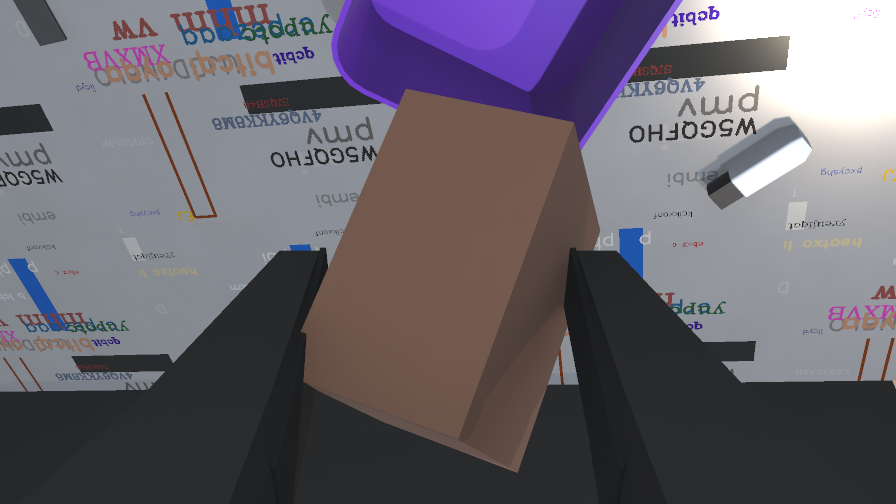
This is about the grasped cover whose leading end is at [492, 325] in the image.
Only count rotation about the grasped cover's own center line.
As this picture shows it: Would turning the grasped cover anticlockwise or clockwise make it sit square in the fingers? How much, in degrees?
Anticlockwise, 22°
